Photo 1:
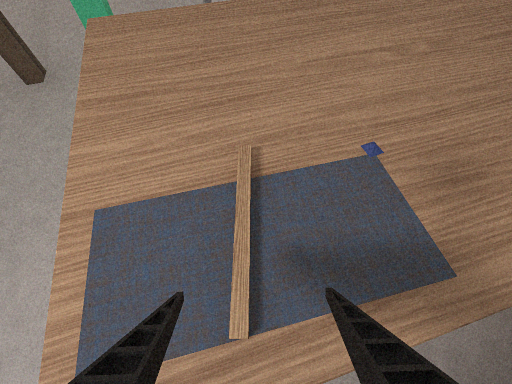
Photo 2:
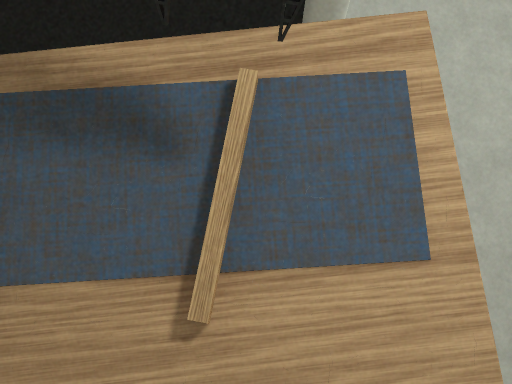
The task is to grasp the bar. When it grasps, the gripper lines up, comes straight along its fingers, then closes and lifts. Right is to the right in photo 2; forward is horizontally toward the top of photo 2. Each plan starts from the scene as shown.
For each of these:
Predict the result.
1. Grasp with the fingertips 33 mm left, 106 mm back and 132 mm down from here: It's held firmly, and lifts cleanly.
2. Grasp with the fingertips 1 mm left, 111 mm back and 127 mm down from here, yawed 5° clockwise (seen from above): It's held firmly, and lifts cleanly.
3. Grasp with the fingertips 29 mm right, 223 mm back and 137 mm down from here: A finger hits the bar on the way in.
